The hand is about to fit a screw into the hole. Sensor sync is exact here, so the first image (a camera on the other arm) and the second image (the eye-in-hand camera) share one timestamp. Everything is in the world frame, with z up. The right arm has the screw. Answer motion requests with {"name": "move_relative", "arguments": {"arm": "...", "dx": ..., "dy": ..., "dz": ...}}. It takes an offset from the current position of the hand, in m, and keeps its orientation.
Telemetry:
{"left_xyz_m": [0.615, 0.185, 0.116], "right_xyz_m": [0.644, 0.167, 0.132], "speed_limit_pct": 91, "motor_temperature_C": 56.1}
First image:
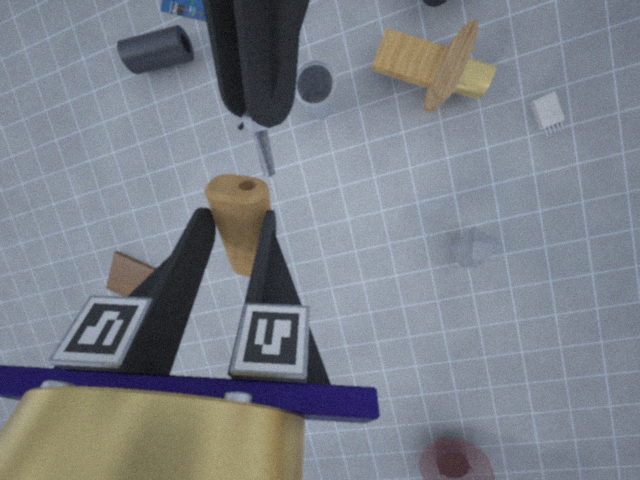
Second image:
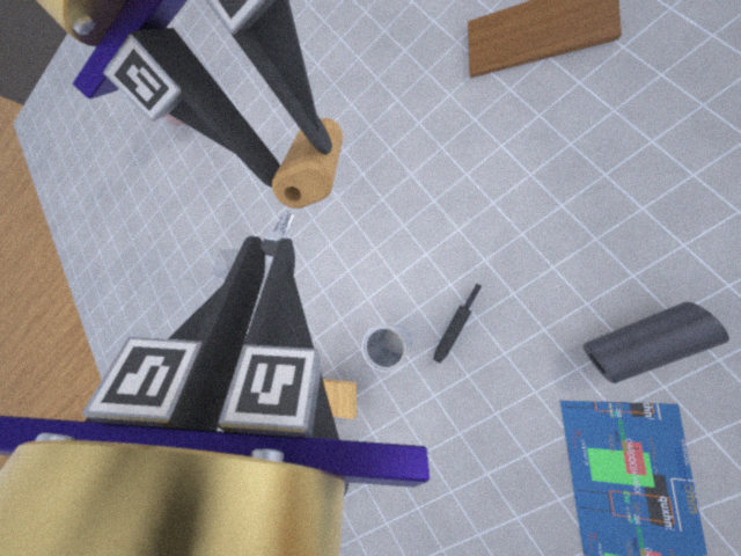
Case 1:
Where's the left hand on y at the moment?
0.185
